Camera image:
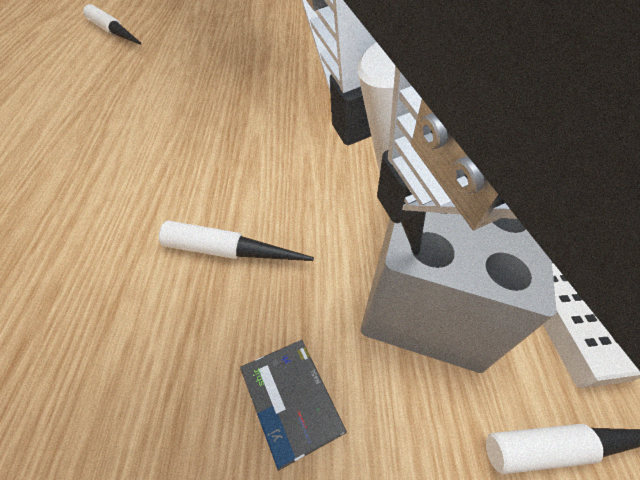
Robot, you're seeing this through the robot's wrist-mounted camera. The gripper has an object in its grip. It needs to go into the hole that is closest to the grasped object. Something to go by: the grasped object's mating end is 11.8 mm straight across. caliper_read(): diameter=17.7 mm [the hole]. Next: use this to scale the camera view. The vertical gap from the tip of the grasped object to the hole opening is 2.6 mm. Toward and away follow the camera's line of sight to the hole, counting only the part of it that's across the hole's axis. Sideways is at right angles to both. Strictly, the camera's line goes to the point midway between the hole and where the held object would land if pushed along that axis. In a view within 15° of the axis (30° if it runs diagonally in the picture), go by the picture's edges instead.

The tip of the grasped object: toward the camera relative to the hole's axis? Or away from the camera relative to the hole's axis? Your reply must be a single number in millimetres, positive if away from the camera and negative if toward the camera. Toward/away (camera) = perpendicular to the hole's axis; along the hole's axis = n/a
-7
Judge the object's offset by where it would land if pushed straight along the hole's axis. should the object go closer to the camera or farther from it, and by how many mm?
farther from the camera, 7 mm
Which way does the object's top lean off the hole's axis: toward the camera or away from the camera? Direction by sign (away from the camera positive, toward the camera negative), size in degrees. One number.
-17
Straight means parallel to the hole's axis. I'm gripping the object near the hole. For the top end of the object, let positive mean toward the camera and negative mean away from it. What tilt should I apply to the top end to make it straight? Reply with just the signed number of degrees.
-17
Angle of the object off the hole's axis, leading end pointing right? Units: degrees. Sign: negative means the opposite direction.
+13
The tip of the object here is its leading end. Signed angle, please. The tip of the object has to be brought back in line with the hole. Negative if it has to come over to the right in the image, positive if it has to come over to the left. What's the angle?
13°
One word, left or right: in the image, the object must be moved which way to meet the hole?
right
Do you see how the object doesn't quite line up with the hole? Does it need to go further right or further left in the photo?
It needs to go further right.
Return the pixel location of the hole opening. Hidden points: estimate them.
(432, 249)
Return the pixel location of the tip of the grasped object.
(416, 252)
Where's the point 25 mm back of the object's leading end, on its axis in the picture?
(412, 218)
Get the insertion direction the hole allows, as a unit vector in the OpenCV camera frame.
[-0.07, 0.62, 0.78]
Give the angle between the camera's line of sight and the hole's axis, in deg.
42°
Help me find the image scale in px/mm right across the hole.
2.6
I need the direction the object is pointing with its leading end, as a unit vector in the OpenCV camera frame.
[0.27, 0.47, 0.84]
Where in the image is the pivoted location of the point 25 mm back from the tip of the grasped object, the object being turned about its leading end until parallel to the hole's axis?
(436, 208)
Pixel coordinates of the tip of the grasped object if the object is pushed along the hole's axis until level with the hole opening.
(414, 255)
